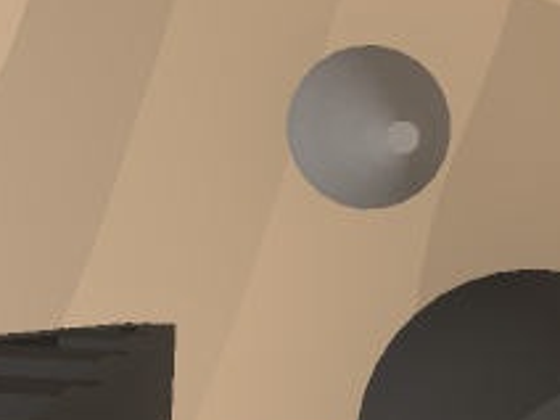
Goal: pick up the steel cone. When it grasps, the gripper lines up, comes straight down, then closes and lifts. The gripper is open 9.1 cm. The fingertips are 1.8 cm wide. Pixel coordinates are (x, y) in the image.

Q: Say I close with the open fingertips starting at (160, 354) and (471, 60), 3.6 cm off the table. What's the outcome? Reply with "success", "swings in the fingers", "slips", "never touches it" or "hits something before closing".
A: success
